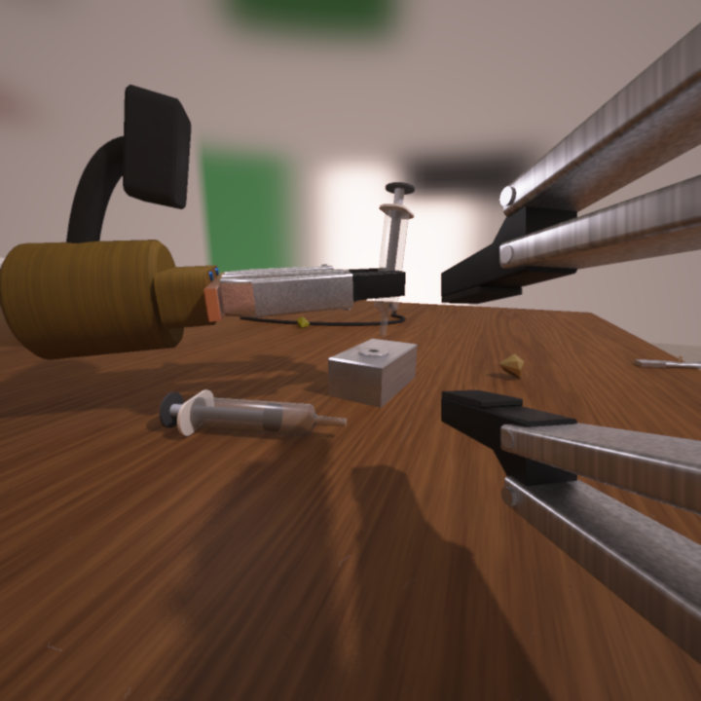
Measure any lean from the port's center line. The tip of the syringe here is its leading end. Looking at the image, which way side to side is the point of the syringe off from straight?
Left

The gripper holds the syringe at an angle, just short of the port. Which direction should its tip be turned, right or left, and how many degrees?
Right, 4.8 degrees

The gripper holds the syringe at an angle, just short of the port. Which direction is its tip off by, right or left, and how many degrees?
Left, 4.8 degrees

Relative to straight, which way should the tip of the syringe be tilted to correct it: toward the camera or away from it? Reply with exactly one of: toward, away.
away

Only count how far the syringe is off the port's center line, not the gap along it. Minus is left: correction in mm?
-5.9 mm
